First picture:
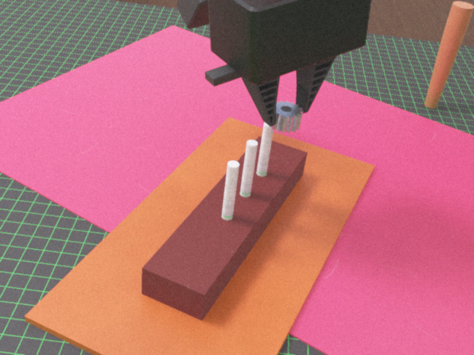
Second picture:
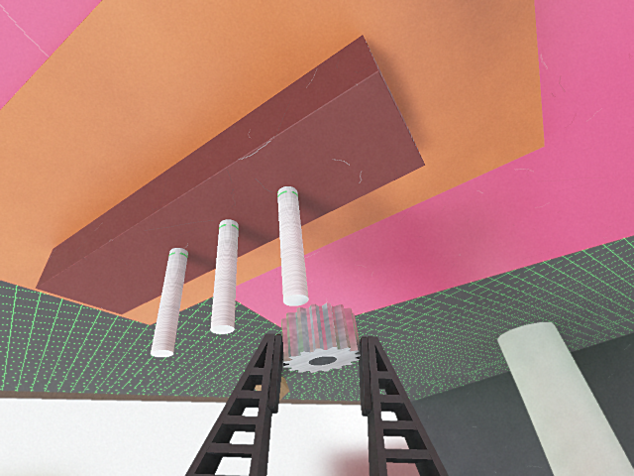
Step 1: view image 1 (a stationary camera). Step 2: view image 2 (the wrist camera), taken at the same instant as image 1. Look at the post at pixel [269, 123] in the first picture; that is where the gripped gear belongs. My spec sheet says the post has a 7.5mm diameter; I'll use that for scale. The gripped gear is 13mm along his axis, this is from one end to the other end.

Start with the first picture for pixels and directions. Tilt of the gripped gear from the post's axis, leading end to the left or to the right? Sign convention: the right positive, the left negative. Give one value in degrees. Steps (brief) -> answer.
Leading end at (283,124)
10 mm back along its center line: (286,112)
If it were straight, that would be at (286,112)
The difference has a component of 0.0 px to the right
At about 1.44 px/mm, that's 0.0 / 1.44 = 0.0 mm
Its rear end leans asin(0.0 / 10) = 0° that way
Answer: 0
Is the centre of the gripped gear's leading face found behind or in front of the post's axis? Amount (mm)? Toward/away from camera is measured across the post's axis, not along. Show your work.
The first picture: leading end at (283,124), post at (269,123)
The second picture: leading end at (317,319), post at (296,300)
Let g be the gap along the axis, d the offset away from the first picture's camera, and s the offset to the right in the first picture
s ≈ 10.3 mm
In the first picture it looks 1.1 mm out along the axis: 0.86 g + 0.51 d - 0.01 s = 1.1
In the second picture it looks 6.4 mm out along the axis: 0.9 g - 0.34 d + 0.28 s = 6.4
Solving: g = 2.9 mm, d = -2.6 mm
Answer: in front, 2.6 mm
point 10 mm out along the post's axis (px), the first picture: (271,111)
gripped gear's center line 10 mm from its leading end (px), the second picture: (321,351)
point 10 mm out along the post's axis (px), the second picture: (298,333)
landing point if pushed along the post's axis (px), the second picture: (316,310)
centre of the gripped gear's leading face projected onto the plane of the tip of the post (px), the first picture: (283,128)
